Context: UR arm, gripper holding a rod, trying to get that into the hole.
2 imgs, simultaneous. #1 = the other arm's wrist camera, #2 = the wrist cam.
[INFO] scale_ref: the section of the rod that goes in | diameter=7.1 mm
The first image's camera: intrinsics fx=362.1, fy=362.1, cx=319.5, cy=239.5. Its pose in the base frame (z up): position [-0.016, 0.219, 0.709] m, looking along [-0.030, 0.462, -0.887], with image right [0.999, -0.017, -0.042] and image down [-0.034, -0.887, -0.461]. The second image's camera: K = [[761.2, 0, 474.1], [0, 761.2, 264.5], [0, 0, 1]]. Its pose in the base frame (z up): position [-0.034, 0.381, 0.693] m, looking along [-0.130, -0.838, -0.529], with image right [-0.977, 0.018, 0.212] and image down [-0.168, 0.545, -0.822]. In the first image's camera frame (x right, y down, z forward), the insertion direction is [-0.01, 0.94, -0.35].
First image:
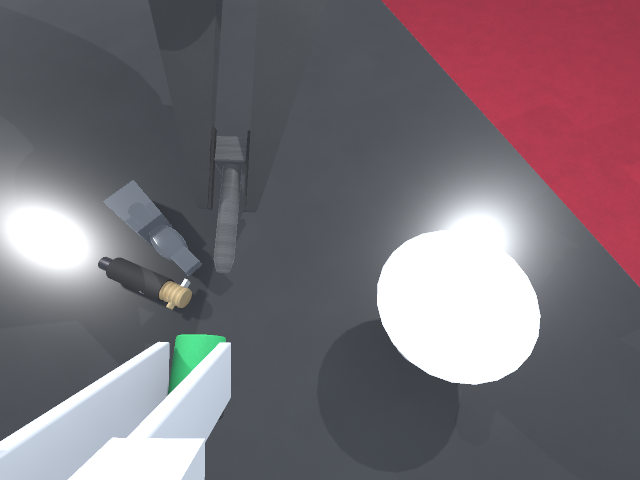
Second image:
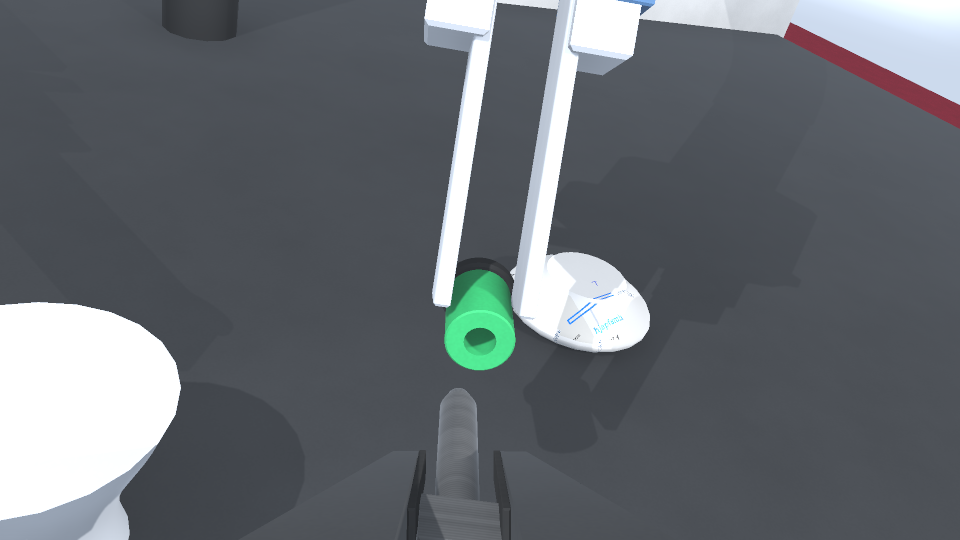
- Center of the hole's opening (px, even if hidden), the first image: (201, 336)
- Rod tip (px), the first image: (222, 272)
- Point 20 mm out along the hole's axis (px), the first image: (208, 278)
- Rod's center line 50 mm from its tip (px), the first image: (234, 144)
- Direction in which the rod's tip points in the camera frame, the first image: [-0.03, 0.97, -0.24]
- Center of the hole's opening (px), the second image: (479, 341)
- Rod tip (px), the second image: (458, 397)
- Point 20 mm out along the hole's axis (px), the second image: (481, 394)
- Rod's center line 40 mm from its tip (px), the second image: (456, 530)
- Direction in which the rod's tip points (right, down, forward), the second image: [-0.01, -0.33, 0.95]
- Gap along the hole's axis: 22.3 mm
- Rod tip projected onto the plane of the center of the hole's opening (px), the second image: (459, 338)
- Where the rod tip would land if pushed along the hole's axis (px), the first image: (215, 336)

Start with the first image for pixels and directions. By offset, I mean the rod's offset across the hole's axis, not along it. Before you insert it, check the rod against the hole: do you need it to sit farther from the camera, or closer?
Farther

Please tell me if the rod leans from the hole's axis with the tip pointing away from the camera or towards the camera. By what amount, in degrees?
Away, 7.0°

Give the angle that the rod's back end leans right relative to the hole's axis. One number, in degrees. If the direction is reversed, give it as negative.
-0.9

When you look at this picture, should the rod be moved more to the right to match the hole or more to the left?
left

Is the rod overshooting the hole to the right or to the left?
right

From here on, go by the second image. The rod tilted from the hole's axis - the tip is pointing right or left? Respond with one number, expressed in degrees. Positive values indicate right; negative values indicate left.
-0.1
